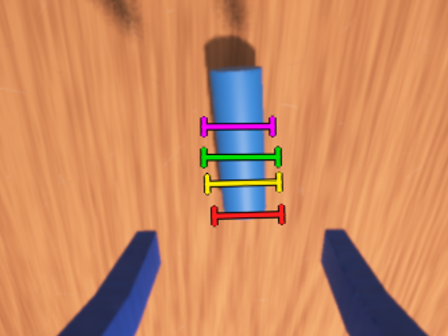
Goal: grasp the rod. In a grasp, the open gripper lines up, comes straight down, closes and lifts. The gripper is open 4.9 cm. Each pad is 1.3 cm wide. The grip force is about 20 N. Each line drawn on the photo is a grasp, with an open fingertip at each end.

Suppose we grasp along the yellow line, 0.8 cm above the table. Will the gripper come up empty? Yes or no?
No
